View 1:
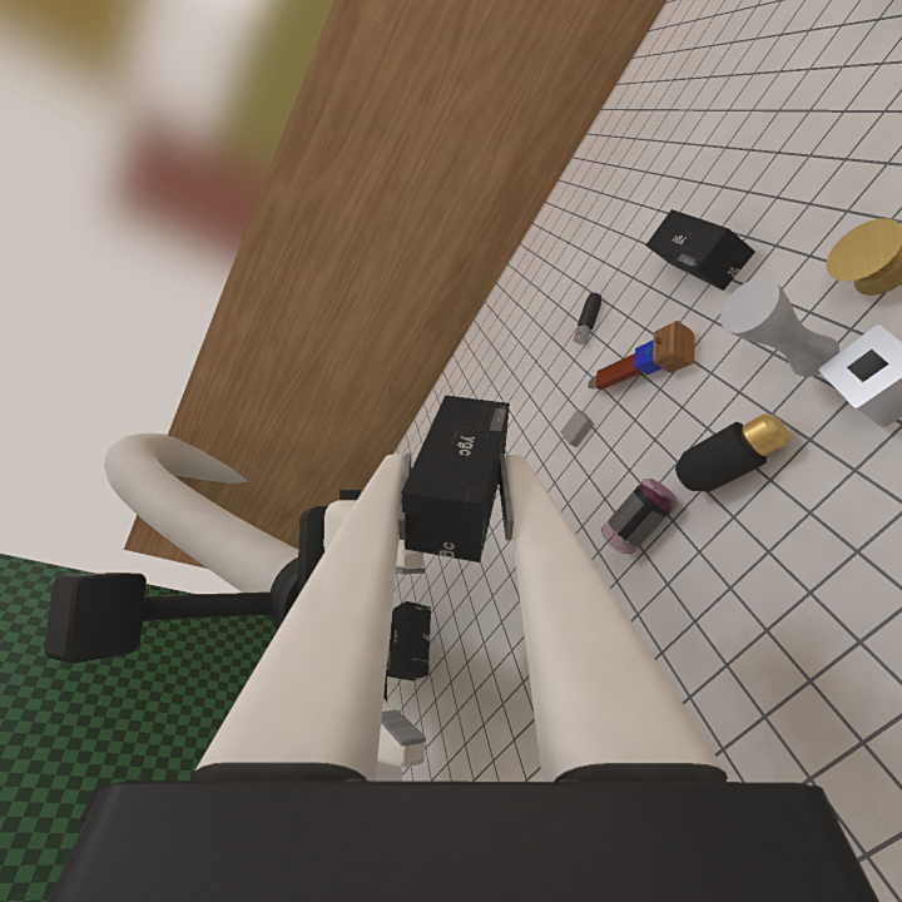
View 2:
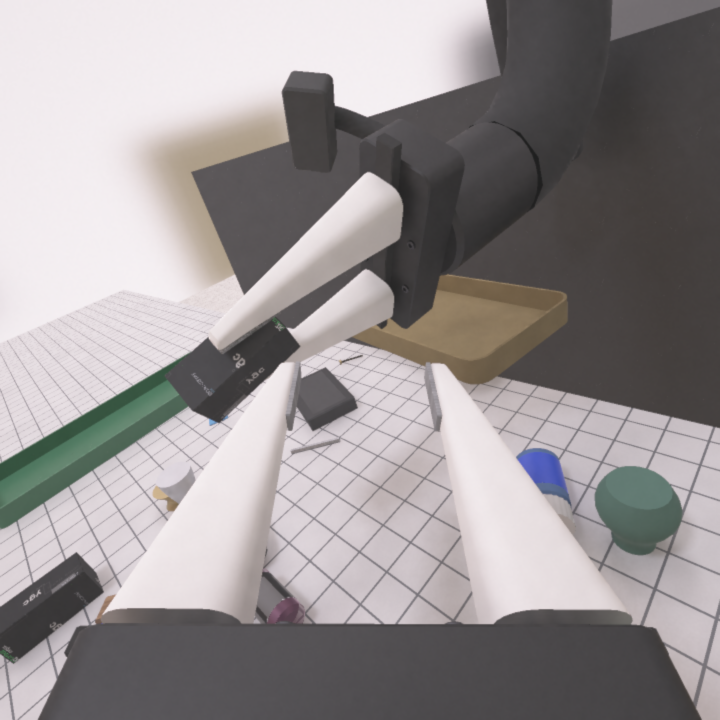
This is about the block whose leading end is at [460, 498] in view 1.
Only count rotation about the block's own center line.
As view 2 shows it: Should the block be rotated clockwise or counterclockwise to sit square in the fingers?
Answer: Clockwise
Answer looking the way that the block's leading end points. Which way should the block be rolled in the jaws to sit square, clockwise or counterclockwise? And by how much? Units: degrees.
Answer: Counterclockwise, 13 deg
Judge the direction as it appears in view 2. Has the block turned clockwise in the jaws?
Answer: No
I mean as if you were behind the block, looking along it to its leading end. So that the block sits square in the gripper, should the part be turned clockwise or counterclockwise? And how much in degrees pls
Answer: Counterclockwise, 13 deg
